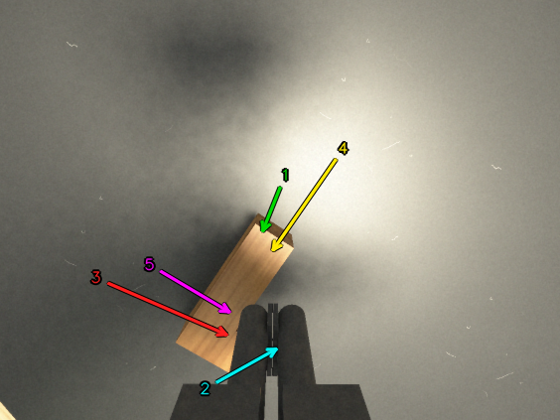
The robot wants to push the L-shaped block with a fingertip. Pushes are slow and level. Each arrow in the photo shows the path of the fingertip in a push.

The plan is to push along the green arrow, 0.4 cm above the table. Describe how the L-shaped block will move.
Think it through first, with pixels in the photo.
The push goes from (280, 187) to (262, 230).
In the photo, it goes mostly down.
The center of mass is at (237, 298). Projected to the push's height, it's at (238, 292).
The push's line passes through the center of mass.
Pushing down, through the center of mass, slides it with almost no turn.
Answer: It slides along with almost no turn.
